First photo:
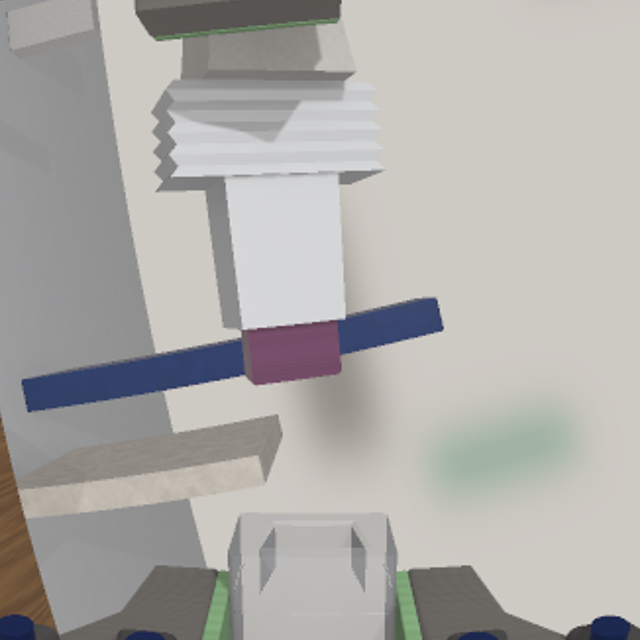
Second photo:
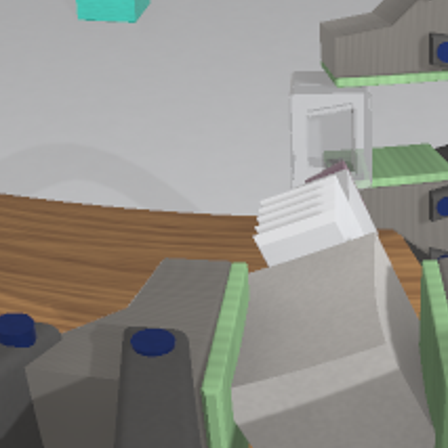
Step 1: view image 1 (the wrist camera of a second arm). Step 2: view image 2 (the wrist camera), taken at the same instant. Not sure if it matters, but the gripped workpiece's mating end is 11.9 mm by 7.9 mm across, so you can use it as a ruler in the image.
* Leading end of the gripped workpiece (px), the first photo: [288, 377]
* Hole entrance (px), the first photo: [312, 533]
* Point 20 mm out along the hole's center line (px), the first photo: [312, 392]
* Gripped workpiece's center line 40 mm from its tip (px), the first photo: [261, 79]
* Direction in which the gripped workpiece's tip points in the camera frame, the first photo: [0.10, 0.98, -0.19]
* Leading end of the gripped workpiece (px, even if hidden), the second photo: [335, 192]
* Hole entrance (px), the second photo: [331, 142]
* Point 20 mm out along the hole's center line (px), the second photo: [334, 173]
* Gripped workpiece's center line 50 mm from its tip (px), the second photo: [335, 359]
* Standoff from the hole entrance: 22.0 mm
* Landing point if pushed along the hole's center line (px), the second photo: [331, 156]
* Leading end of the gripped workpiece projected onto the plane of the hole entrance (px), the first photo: [289, 533]

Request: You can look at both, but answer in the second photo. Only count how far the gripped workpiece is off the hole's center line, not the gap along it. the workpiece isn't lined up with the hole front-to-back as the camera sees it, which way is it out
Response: back, away from the camera

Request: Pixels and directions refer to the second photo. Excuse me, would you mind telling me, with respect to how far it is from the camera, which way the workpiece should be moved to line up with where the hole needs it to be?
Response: Nearer the camera

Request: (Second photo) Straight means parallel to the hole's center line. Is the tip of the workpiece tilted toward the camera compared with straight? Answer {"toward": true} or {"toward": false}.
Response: {"toward": true}

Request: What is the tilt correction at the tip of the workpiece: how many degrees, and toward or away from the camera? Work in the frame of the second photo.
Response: 5° away from the camera

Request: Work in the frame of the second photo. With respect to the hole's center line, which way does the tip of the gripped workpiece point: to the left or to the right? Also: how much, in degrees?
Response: Right, 3 degrees

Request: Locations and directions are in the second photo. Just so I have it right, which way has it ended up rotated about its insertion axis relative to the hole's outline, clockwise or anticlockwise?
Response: Anticlockwise

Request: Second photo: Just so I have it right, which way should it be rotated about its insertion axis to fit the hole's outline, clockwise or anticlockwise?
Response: Clockwise

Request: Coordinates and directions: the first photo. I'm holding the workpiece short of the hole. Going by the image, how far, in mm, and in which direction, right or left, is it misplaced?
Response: 3.1 mm, left

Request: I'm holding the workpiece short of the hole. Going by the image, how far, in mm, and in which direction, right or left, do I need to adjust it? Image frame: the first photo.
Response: 3.1 mm, right
